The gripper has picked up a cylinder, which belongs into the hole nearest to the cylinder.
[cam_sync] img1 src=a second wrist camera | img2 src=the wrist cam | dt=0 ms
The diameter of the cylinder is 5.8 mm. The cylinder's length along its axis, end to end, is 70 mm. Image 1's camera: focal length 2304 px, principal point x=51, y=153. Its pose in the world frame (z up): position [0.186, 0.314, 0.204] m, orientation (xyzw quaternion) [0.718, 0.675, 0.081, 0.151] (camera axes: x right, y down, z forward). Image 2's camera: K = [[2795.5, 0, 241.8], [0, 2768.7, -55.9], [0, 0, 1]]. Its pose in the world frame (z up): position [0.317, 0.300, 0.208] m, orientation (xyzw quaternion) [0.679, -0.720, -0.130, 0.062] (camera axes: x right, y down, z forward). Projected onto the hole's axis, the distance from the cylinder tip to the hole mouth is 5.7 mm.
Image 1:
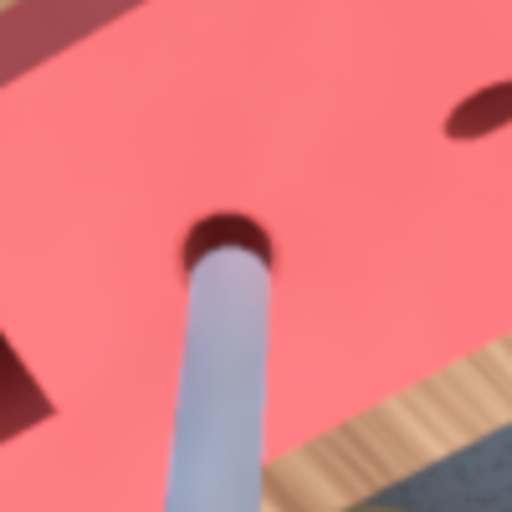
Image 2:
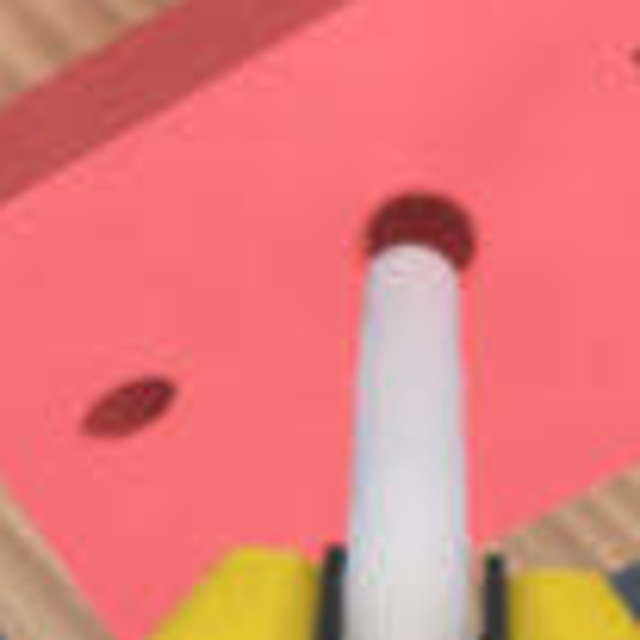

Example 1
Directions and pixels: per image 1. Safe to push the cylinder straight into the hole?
Not yet. Swing the cylinder's tail end 4° closer to the camera, pivoting on its tip. Then guide it straight in.
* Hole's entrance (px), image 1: x=227, y=257
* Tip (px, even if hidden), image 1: x=231, y=280
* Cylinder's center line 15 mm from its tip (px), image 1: x=222, y=378
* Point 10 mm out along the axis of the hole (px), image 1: x=225, y=309
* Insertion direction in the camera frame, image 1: [0.09, -0.33, 0.94]
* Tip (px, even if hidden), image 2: x=411, y=287
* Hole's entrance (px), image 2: x=419, y=246
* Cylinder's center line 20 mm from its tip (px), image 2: x=409, y=405
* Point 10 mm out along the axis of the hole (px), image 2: x=415, y=308
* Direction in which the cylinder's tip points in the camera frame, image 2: [0.06, -0.21, 0.98]
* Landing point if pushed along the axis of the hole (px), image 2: x=413, y=253
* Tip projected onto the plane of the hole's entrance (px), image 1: x=232, y=252
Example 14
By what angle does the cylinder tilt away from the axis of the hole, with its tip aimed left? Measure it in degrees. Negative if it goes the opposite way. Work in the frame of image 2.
1
